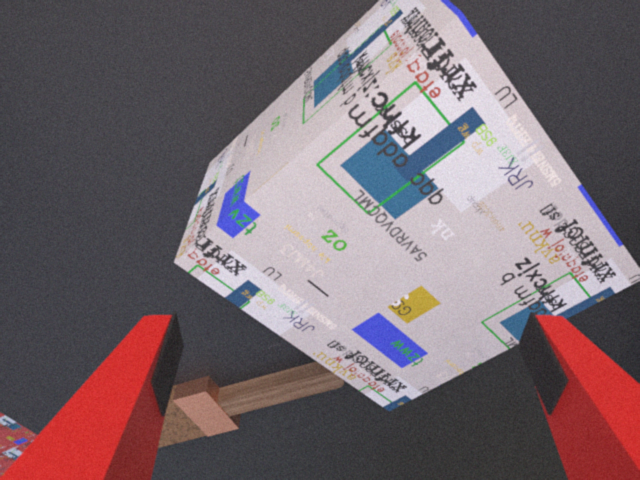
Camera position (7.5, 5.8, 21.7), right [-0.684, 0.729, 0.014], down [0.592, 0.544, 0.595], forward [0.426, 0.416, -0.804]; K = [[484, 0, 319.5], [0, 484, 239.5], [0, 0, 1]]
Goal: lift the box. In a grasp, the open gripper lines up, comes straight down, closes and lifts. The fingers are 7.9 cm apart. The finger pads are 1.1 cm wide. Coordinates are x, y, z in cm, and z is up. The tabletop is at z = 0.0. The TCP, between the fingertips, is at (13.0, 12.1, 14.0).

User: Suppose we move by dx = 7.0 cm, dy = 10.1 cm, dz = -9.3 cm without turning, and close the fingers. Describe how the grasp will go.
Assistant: It slips out as the fingers close.
